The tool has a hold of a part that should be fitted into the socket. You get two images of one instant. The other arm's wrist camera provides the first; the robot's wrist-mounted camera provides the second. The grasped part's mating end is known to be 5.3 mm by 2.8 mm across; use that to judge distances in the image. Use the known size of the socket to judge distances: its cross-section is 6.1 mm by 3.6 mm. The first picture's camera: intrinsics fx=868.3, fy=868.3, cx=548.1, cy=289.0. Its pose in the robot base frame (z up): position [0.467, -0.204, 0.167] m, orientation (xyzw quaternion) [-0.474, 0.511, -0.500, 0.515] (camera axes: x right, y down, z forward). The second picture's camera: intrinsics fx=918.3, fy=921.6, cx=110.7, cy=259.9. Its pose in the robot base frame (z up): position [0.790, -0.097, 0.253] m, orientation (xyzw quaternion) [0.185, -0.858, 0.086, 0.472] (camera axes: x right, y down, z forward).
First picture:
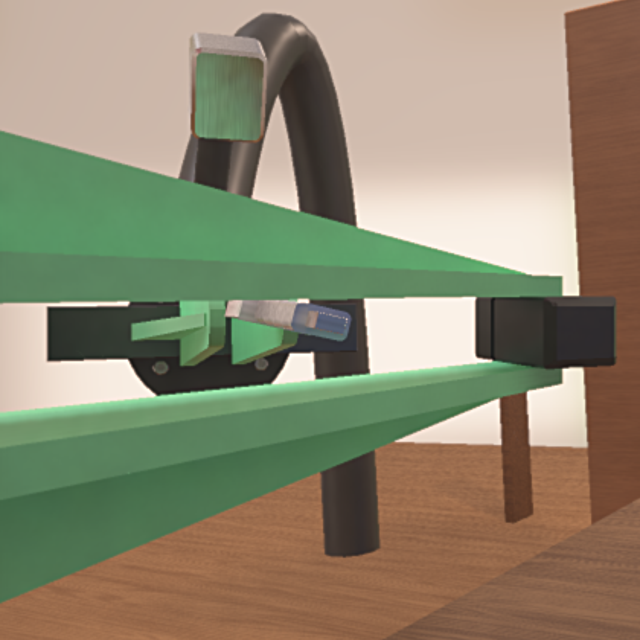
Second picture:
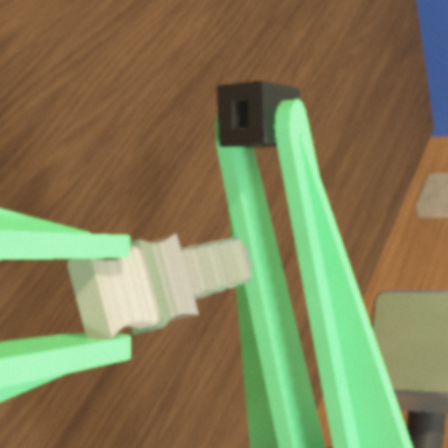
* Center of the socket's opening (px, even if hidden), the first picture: (508, 326)
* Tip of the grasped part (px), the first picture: (330, 323)
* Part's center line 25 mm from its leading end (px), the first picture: (294, 316)
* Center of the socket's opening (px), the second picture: (240, 114)
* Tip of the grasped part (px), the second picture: (244, 258)
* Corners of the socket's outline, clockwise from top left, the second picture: (232, 101), (247, 99), (248, 127), (233, 128)
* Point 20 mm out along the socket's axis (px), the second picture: (204, 110)
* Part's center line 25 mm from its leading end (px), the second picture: (200, 270)
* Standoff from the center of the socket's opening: 4.0 mm
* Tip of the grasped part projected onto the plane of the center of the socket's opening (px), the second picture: (251, 257)
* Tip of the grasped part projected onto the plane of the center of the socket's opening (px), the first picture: (337, 324)
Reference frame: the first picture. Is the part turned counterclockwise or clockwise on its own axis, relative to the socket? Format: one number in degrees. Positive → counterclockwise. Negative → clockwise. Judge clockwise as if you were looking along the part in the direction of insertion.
13.8
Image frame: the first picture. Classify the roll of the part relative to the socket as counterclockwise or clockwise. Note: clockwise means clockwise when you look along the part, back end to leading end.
Counterclockwise
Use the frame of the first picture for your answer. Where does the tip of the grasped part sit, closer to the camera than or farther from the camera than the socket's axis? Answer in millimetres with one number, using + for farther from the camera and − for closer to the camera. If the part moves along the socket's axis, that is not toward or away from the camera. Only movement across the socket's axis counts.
-32.0
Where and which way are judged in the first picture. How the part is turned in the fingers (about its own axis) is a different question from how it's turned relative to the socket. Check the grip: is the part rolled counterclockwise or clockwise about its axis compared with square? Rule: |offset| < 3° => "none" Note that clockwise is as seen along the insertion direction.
Counterclockwise
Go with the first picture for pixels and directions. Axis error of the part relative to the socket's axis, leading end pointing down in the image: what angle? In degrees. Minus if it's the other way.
1.2
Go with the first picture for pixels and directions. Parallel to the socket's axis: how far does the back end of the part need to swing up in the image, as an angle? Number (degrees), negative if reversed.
-1.2
